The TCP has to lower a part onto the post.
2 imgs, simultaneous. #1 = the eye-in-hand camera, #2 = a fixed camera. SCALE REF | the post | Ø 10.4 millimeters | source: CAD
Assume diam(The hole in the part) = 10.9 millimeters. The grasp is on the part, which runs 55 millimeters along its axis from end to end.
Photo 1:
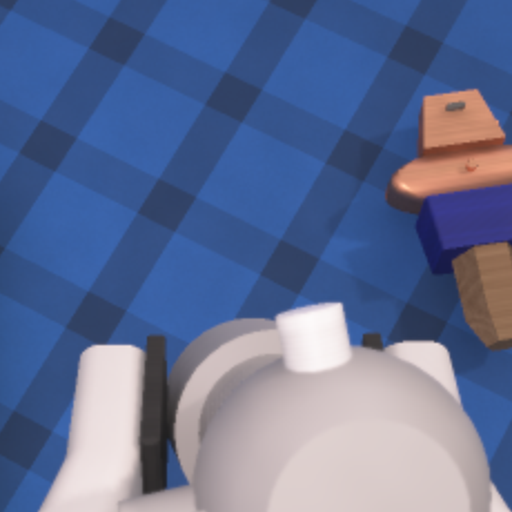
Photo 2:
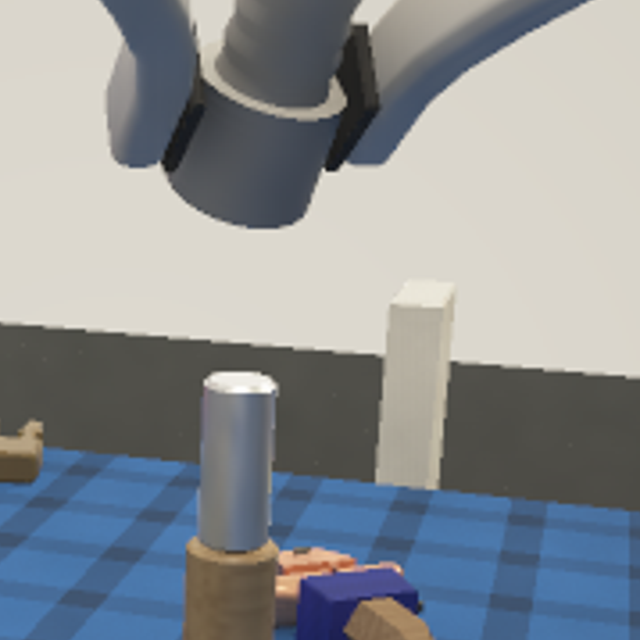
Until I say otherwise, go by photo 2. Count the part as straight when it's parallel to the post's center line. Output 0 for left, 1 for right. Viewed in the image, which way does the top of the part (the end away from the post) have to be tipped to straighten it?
0

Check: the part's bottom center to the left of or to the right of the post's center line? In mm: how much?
1.7 mm left

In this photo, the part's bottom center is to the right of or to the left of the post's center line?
left

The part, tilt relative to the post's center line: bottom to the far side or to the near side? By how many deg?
23° to the far side

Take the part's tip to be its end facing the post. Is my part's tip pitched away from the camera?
Yes.

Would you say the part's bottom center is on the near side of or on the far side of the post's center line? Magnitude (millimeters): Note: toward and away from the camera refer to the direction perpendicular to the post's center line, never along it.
0.6 mm to the near side
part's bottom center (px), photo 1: (251, 406)
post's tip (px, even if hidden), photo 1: (260, 463)
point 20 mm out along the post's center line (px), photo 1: (265, 422)
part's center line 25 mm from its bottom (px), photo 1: (290, 444)
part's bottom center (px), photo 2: (236, 187)
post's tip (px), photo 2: (240, 378)
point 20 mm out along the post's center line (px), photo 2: (247, 236)
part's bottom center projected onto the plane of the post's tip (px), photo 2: (227, 379)
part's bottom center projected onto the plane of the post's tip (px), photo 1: (247, 464)
